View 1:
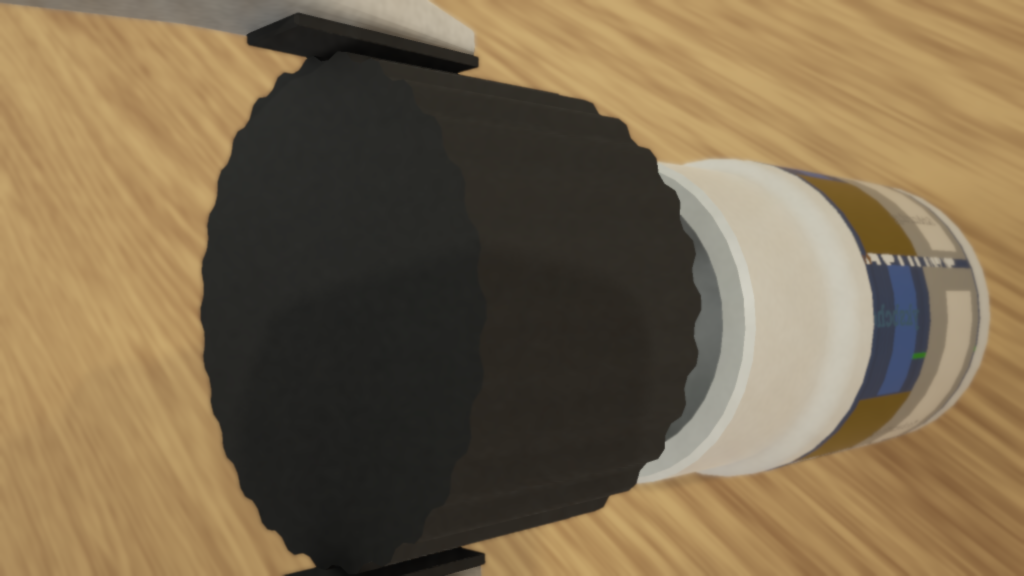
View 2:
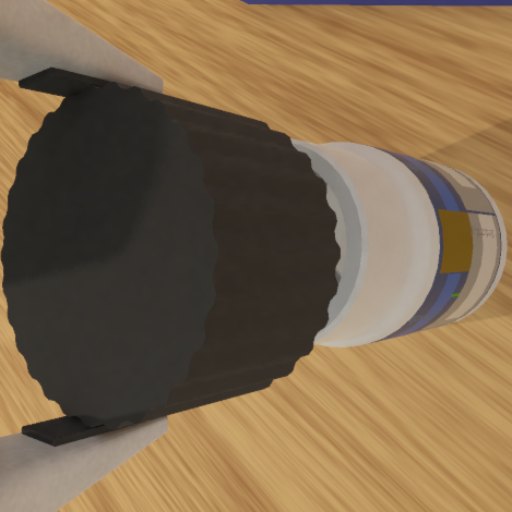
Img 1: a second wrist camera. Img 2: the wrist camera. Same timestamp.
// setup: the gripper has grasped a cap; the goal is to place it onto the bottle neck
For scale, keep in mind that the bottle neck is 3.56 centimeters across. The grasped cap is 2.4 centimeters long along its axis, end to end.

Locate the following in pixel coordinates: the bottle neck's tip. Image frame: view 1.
[607, 320]
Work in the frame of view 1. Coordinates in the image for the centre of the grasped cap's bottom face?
[525, 306]
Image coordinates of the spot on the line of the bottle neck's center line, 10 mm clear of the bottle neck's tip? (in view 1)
[545, 322]
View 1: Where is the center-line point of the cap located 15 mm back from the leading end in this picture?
[404, 309]
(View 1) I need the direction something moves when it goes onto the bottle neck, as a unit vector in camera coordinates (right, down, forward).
[0.71, 0.00, 0.70]
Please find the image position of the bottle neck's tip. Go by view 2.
[268, 243]
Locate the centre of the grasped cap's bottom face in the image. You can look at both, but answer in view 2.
[216, 254]
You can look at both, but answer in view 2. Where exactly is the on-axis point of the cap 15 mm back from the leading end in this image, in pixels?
[143, 254]
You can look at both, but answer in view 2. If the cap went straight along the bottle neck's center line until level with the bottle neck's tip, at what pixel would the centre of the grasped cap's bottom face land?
[267, 254]
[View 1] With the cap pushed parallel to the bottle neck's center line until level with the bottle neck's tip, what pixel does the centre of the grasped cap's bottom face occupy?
[608, 304]
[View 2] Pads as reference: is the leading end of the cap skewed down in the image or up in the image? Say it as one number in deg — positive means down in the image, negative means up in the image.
+1
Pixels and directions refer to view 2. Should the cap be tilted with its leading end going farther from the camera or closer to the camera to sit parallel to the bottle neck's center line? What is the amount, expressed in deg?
1° closer
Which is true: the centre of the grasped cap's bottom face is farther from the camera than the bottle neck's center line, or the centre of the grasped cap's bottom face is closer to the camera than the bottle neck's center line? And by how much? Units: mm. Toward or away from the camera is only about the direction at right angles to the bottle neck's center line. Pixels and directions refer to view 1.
0.2 mm closer
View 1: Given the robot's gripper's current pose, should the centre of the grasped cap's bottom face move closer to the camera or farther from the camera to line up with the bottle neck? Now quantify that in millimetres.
0.2 mm farther
